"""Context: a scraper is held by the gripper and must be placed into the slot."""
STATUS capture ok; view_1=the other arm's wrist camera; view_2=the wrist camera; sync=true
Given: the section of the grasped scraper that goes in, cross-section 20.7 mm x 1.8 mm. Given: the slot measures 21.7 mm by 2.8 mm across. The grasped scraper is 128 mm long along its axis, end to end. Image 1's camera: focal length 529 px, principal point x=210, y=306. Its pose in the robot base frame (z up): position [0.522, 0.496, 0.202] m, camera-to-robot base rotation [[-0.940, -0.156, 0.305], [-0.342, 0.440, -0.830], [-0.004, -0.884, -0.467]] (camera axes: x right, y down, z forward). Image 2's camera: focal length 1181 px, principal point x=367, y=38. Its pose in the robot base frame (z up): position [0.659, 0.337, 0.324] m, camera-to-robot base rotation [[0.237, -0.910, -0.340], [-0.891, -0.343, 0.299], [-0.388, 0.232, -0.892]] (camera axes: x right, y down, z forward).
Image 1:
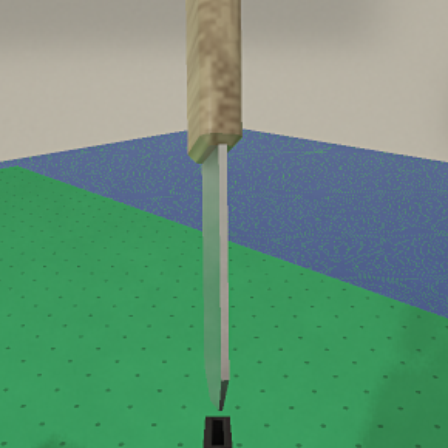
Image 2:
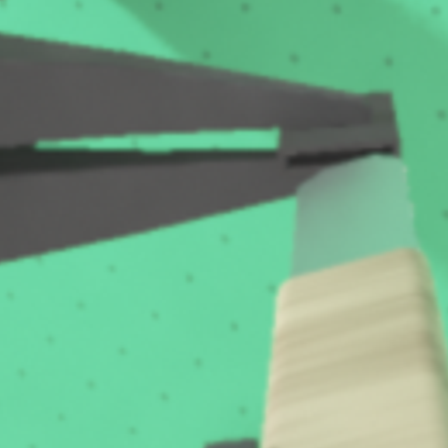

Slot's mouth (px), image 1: x=217, y=430
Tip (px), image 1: x=216, y=405
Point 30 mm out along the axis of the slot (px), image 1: x=216, y=302
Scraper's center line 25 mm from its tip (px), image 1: x=214, y=300
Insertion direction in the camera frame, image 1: [0.01, 1.00, 0.06]
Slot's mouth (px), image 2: x=339, y=158
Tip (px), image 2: x=350, y=164
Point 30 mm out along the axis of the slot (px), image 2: x=340, y=209
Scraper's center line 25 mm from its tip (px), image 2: x=352, y=208
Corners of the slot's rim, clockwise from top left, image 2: x=285, y=155, x=392, y=147, x=393, y=160, x=286, y=169
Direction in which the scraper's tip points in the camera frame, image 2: [-0.03, -0.21, 0.98]
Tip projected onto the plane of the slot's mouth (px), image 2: x=349, y=156
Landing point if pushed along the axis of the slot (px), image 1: x=216, y=427
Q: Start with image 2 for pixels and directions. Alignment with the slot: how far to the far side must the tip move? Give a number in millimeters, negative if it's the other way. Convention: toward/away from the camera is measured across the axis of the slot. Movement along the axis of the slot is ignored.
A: 0.4
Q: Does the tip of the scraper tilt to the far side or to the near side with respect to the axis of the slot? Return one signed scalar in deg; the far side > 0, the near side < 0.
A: 0.0
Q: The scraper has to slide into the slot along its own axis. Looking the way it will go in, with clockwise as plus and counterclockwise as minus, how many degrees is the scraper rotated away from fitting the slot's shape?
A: -11.5°
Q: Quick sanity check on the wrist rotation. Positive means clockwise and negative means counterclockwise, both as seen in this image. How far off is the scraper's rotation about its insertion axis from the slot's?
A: -11.5°
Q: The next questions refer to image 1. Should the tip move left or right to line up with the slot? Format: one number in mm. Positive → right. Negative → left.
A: 0.3
